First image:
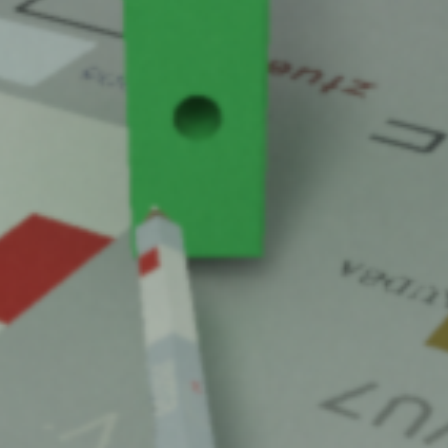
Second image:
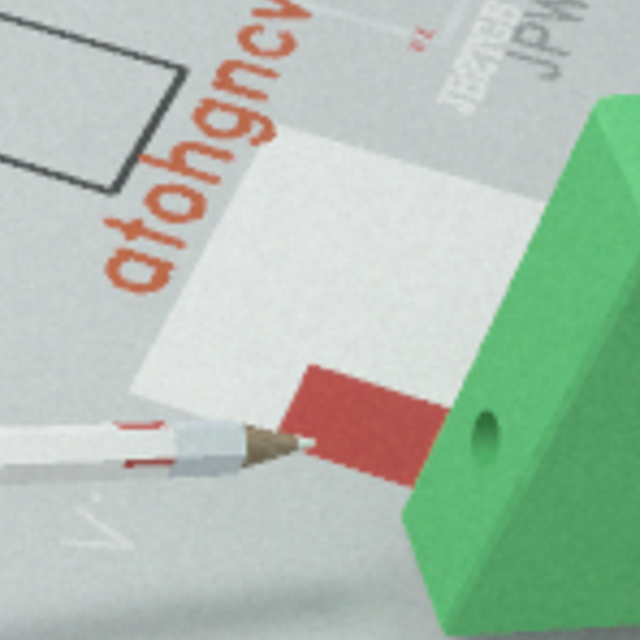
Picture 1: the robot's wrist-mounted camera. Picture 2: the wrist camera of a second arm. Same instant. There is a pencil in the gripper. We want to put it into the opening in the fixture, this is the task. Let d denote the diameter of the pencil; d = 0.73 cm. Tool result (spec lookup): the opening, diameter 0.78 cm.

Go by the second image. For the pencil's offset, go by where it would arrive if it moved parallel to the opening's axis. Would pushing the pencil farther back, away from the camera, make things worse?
Yes
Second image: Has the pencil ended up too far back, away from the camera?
Yes
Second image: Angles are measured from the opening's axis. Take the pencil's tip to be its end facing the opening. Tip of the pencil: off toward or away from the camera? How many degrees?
Away, 7°
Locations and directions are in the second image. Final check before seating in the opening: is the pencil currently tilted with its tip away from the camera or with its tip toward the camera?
It is tilted with its tip 7° away from the camera.
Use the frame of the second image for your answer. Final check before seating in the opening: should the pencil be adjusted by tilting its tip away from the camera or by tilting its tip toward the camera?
It should be adjusted by tilting its tip 7° toward the camera.
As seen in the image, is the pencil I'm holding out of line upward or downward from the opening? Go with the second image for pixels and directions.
upward
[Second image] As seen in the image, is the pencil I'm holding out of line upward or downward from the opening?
upward
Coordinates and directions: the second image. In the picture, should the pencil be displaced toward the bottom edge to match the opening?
Yes
